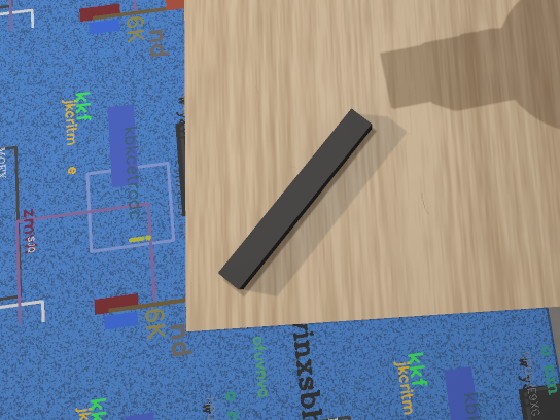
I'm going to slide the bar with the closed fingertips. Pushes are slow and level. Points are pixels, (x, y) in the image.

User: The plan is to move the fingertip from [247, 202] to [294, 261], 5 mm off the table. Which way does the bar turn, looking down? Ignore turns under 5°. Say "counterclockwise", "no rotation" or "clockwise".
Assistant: counterclockwise
